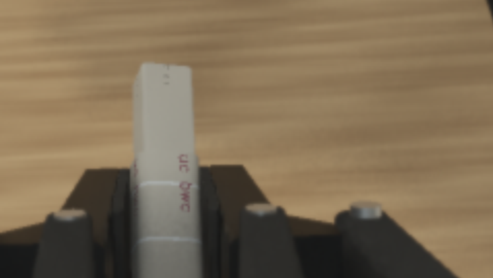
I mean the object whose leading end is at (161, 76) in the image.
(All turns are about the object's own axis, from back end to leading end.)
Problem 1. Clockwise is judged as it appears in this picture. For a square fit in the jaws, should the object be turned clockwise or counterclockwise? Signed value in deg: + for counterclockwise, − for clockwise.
13.9
